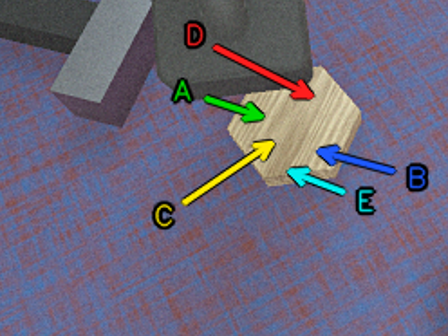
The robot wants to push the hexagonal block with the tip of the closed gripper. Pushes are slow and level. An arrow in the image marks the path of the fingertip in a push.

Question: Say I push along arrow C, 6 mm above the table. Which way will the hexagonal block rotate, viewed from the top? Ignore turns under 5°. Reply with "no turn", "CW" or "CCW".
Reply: no turn

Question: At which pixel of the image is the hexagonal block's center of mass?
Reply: (295, 124)

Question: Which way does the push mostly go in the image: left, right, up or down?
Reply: right

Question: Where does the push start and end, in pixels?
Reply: From (184, 202) to (271, 143)
